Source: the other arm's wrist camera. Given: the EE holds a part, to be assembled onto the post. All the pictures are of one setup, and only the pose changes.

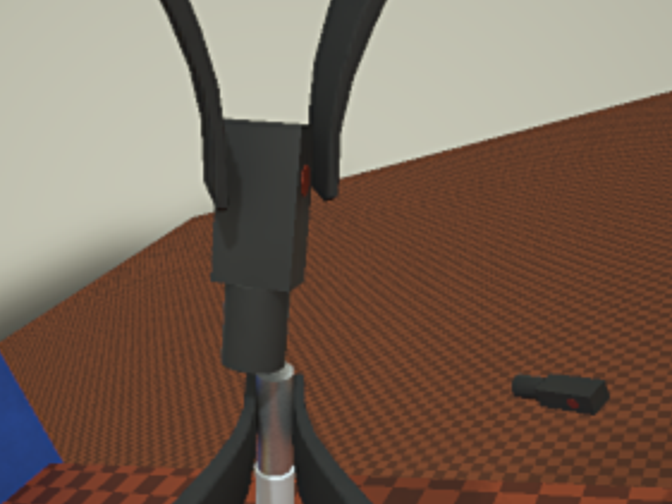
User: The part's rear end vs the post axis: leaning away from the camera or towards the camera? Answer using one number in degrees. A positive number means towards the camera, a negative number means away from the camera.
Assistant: -15
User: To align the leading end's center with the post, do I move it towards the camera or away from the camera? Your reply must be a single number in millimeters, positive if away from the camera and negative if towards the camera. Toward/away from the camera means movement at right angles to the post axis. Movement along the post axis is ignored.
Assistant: 1.5
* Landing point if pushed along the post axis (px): [253, 374]
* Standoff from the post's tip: 3.3 mm

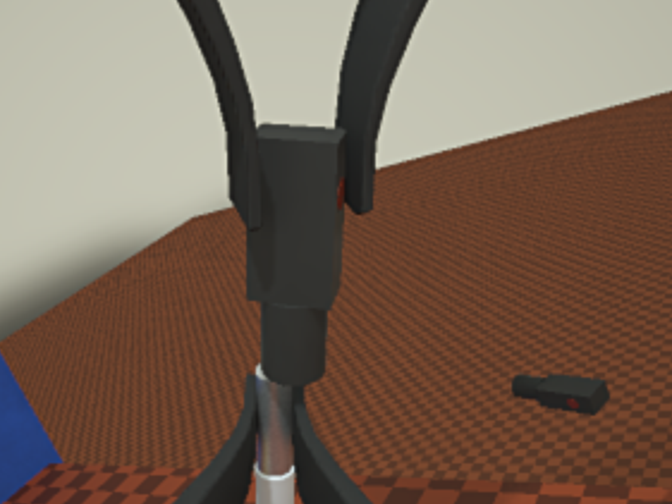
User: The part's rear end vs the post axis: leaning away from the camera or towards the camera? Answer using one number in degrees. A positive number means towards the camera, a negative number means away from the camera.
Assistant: -3
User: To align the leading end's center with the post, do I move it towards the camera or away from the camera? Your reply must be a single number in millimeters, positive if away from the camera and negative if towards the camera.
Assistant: 3.1
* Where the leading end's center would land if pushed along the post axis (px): [293, 377]
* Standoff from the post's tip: 2.6 mm
